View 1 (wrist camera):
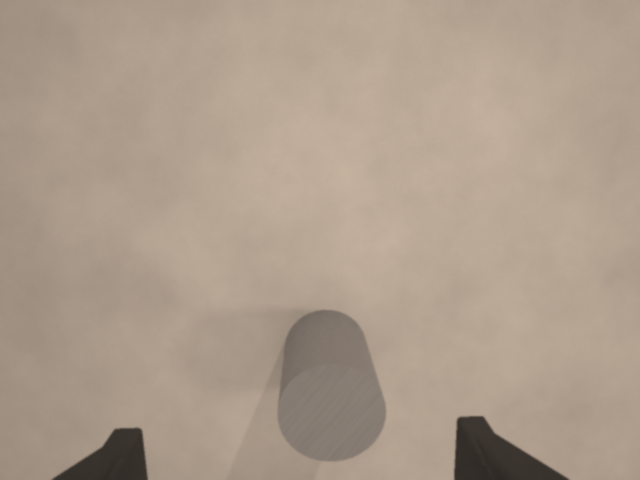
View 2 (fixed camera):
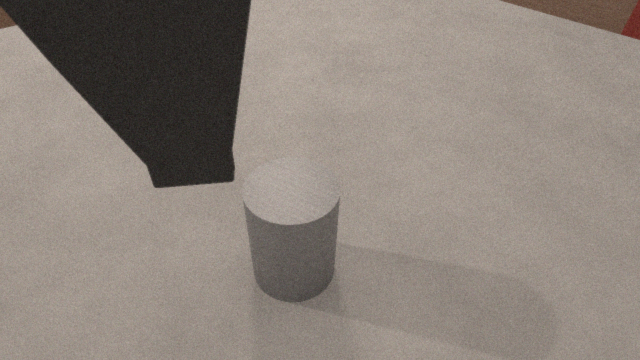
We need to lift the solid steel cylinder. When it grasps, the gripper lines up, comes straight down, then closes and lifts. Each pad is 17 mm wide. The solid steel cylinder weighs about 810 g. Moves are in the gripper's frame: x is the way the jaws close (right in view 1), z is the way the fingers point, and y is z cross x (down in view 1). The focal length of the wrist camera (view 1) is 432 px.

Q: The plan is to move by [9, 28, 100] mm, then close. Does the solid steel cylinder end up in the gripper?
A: Yes

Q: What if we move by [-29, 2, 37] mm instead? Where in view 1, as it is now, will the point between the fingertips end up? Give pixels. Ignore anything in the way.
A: [222, 391]

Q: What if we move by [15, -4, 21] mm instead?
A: [348, 394]

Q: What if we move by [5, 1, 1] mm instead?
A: [320, 455]
